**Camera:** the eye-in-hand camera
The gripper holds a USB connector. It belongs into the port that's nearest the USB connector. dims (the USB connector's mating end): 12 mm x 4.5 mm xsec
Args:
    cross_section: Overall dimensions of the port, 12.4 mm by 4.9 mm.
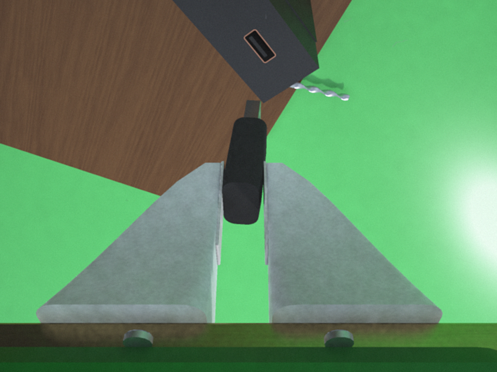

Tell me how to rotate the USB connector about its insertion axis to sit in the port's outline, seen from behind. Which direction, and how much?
Counterclockwise, 37.6 degrees

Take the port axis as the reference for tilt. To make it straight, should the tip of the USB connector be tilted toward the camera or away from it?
The tip should be tilted 1.6° toward the camera.

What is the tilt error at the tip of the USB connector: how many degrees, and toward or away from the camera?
1.6° away from the camera

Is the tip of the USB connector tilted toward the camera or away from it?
away

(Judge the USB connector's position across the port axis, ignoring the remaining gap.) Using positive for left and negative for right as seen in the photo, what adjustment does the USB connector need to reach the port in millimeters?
-1.3 mm

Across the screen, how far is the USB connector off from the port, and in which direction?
1.3 mm to the left

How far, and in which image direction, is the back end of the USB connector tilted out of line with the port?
3.3° to the left

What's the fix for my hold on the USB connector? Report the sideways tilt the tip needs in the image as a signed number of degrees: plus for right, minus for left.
-3.3°

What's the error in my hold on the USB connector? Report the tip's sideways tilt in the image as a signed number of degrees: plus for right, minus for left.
3.3°

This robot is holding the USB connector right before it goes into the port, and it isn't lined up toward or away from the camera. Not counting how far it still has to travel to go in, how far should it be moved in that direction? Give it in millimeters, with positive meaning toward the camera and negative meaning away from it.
+6.1 mm
